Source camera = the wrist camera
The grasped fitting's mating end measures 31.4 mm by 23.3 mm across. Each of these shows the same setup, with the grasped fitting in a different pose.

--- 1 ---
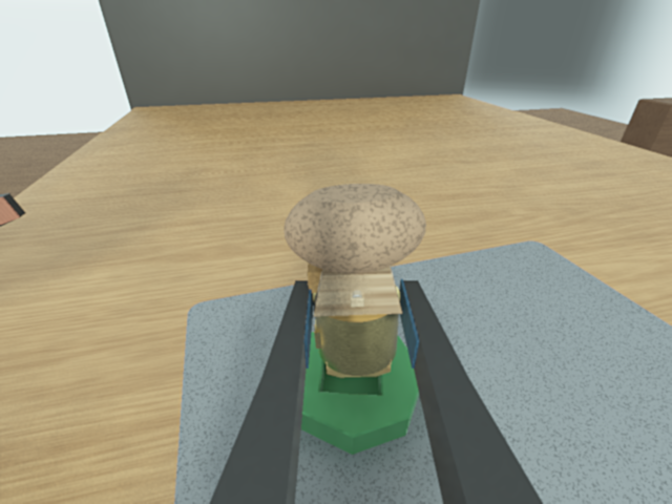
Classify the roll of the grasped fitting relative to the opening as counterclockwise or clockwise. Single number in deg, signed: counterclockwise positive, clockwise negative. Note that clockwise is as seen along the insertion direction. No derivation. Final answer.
4
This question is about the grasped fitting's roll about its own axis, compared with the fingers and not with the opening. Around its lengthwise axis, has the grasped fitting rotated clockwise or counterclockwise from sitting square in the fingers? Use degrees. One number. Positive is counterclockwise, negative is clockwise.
0
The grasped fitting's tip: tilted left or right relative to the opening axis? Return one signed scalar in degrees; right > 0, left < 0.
3
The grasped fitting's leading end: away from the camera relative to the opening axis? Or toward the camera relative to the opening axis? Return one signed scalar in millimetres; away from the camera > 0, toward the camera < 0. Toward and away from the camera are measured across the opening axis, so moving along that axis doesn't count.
-0.3
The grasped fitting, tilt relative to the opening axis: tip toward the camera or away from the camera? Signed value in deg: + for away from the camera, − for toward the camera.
0
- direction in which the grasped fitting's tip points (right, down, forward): [0.05, 0.84, 0.54]

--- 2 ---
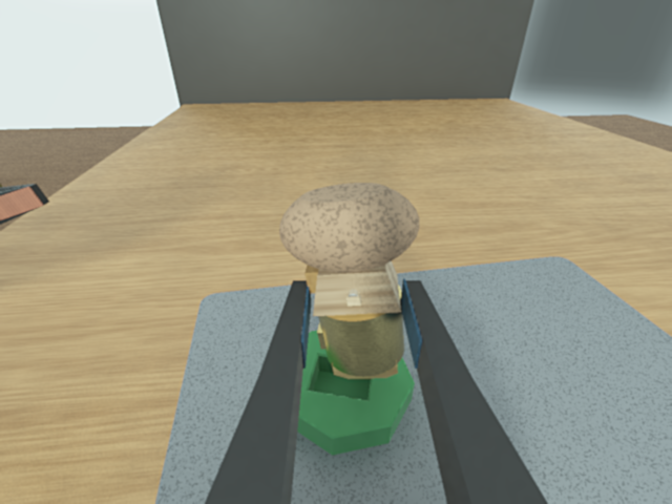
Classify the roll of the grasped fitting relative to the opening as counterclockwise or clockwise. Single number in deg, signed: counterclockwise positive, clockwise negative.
6
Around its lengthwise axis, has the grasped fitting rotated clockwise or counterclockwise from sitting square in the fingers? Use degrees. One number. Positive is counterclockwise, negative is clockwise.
-5
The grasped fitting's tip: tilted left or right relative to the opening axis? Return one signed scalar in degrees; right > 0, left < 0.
8
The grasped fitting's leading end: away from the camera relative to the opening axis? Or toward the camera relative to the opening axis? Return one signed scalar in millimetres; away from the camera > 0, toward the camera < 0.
-2.0
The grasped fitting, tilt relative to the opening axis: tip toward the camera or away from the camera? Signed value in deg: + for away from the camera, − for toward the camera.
-1
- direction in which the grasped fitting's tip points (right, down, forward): [0.14, 0.85, 0.50]

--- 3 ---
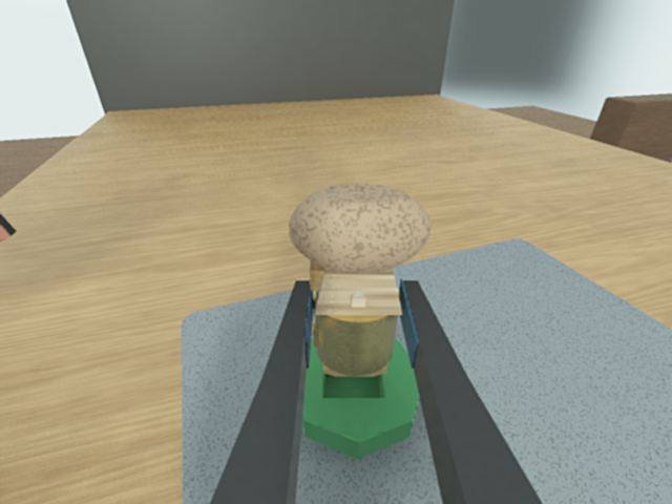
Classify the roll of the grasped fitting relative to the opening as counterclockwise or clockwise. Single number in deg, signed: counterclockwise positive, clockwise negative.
0
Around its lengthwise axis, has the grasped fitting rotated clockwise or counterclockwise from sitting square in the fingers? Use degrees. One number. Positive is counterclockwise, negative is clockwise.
0
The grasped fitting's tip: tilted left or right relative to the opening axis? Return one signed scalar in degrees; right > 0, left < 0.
0
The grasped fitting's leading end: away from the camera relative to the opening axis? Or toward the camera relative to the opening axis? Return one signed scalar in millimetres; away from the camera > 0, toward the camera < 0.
0.0
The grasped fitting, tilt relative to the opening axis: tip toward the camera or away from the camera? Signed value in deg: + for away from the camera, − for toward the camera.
0
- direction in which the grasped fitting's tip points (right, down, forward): [0.00, 0.84, 0.54]

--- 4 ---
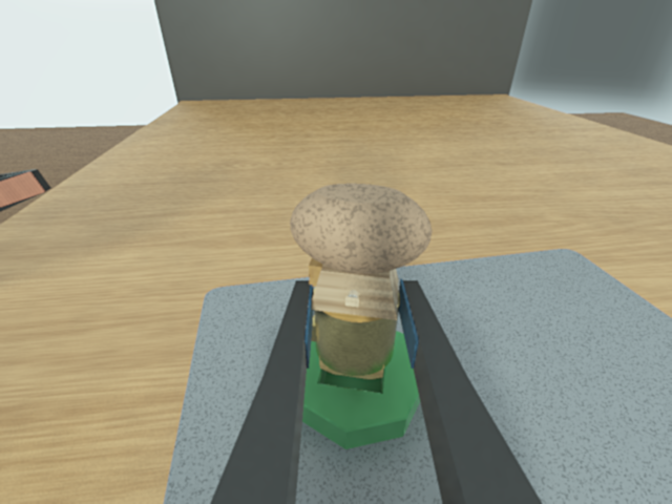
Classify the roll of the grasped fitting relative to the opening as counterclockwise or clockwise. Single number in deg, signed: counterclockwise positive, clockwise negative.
0
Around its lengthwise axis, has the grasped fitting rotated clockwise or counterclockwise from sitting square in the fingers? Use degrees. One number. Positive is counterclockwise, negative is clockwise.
-10
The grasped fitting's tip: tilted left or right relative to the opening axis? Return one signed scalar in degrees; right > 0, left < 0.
0
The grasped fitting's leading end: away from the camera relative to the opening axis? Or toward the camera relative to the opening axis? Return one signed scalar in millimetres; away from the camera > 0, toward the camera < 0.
-0.2
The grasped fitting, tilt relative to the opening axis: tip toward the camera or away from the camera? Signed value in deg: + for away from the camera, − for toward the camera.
0
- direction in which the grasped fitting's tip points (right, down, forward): [0.00, 0.84, 0.54]

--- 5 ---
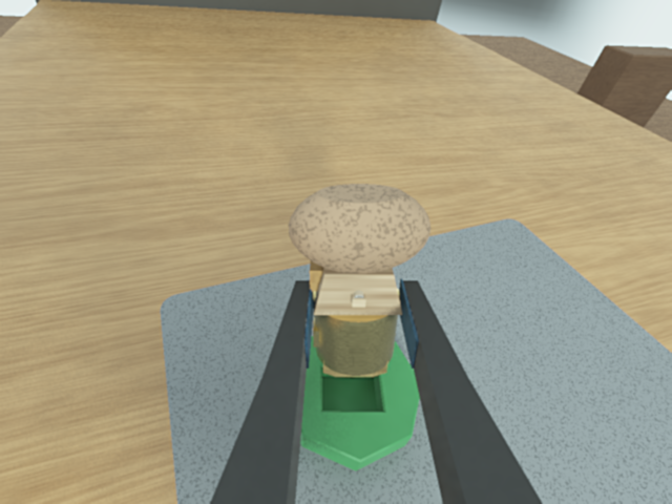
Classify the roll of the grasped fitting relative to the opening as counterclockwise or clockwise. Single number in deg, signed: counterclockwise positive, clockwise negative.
-3
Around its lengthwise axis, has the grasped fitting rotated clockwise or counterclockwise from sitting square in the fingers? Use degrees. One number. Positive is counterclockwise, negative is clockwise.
0
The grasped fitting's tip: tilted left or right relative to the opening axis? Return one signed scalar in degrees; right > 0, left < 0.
9
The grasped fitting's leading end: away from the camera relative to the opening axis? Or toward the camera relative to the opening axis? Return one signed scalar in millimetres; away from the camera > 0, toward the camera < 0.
7.7
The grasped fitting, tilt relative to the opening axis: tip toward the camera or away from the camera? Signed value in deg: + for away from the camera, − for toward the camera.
-9
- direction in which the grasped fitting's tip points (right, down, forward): [0.00, 0.84, 0.54]

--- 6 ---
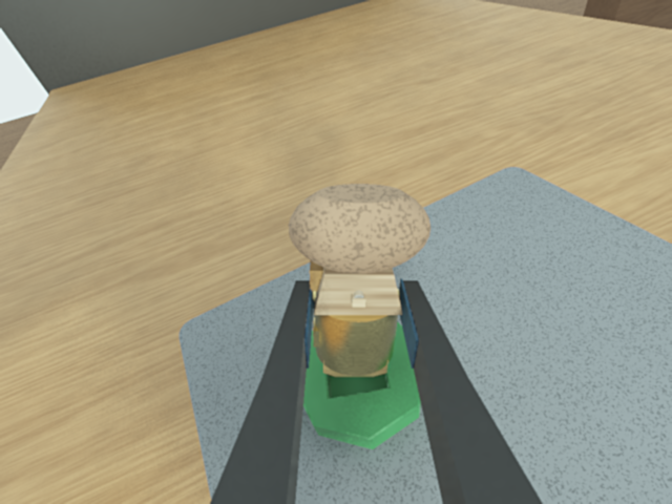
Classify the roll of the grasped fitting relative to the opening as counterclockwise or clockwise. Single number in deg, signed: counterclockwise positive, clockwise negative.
-6
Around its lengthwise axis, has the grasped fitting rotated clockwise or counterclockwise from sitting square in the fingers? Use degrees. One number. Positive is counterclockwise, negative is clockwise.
0
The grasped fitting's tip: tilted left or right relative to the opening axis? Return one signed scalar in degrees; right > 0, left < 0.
-11
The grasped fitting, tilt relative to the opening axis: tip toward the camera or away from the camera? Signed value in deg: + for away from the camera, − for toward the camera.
-10
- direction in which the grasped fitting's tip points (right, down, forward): [0.00, 0.84, 0.54]
